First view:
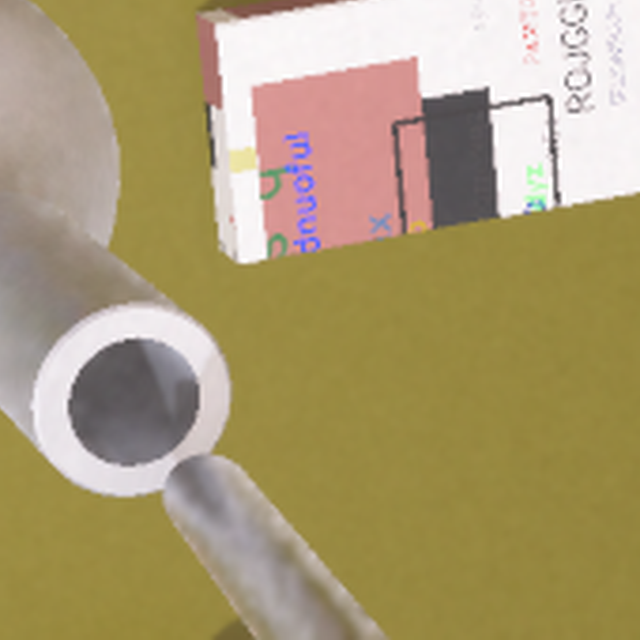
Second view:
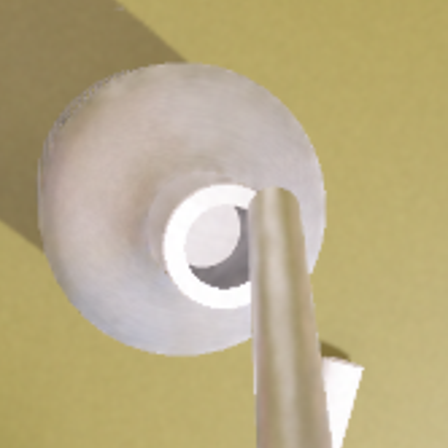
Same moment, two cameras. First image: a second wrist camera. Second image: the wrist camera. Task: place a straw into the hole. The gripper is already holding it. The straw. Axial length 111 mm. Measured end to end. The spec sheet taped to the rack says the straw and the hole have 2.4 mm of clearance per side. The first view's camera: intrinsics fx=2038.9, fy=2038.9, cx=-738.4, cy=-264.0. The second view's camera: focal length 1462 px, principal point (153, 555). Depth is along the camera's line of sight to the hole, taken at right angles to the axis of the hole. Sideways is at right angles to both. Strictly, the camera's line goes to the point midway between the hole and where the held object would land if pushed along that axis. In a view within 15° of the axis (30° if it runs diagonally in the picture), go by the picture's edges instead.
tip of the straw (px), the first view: (208, 497)
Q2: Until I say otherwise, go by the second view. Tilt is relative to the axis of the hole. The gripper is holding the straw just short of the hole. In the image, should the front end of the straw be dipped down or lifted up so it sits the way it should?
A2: down
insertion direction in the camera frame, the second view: [-0.08, -0.31, 0.95]
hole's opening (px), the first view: (134, 402)
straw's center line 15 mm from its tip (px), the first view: (256, 558)
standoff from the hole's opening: 5 mm
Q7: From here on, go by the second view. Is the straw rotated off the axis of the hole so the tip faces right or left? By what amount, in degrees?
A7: 7° right
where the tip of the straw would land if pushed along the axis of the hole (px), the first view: (179, 469)
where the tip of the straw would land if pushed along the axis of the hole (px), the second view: (267, 210)
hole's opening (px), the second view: (225, 247)
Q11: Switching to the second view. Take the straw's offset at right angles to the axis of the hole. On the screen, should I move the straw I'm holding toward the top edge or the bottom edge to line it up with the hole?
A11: bottom
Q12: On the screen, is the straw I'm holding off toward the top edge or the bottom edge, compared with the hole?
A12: top
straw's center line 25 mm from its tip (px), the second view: (279, 276)
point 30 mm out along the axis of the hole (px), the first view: (313, 569)
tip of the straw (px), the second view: (273, 213)
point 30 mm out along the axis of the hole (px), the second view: (255, 270)
